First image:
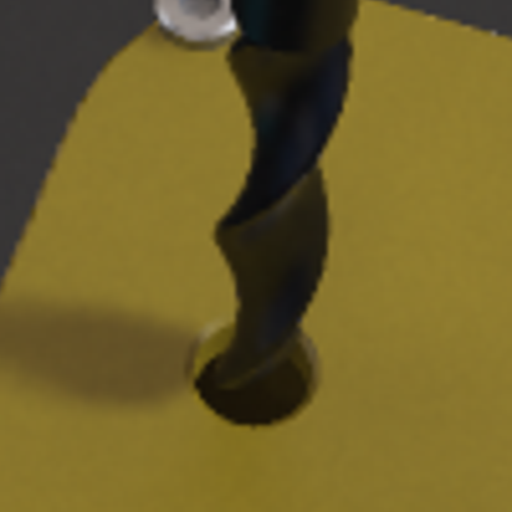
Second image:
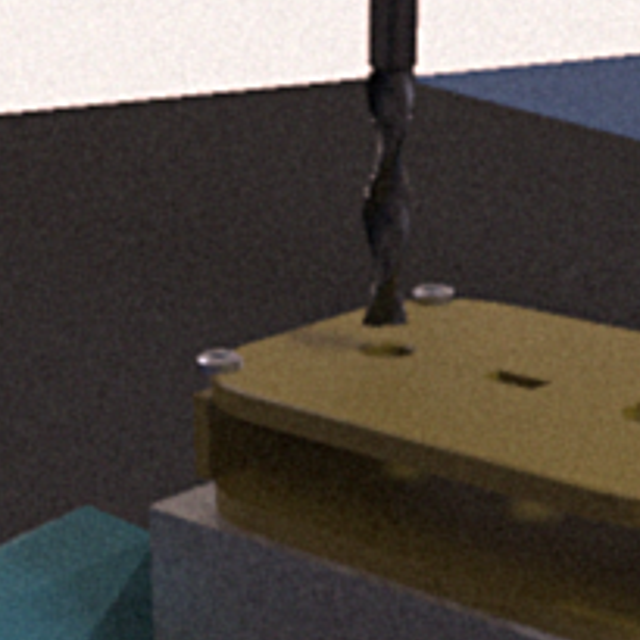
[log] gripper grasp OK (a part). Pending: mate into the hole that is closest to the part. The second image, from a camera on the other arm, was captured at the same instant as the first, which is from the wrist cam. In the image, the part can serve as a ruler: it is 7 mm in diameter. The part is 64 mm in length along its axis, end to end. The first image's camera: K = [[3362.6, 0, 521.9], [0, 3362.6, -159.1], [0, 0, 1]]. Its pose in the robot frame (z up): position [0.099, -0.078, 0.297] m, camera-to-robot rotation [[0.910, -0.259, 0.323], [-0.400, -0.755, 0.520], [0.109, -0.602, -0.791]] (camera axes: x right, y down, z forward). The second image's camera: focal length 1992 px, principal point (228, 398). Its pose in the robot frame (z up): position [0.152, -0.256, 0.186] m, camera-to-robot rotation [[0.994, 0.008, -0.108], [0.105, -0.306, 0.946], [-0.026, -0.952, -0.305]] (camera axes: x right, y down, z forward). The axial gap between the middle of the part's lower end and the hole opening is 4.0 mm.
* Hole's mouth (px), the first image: (253, 368)
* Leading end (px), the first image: (258, 352)
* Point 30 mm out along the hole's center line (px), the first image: (277, 114)
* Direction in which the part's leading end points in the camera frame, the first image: [-0.12, 0.64, 0.76]
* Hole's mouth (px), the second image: (386, 349)
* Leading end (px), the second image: (384, 324)
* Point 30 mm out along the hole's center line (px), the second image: (386, 138)
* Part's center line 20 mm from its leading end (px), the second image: (388, 182)
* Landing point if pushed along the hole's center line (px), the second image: (384, 351)
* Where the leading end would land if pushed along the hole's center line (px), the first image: (255, 383)

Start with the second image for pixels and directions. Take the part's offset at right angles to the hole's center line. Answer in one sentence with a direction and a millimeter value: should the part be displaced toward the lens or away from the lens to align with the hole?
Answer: It should be displaced 1.0 mm away from the lens.

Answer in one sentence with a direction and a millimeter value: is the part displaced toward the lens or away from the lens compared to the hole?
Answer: It is displaced 1.0 mm toward the lens.

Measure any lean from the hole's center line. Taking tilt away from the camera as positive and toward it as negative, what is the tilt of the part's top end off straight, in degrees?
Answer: +3°

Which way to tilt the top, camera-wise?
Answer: Toward the camera.
